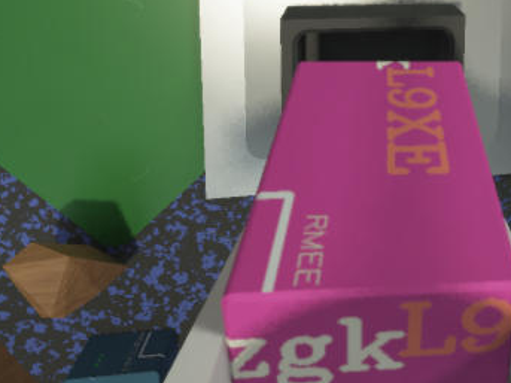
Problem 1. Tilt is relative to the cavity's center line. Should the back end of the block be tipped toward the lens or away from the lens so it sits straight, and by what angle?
Toward the lens, 12°

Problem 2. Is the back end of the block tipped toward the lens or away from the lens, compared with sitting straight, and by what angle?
Away from the lens, 12°

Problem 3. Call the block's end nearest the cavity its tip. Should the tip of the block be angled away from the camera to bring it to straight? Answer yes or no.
yes

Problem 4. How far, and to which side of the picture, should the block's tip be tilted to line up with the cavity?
7° to the left

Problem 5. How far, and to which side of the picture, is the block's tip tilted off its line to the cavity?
7° to the right
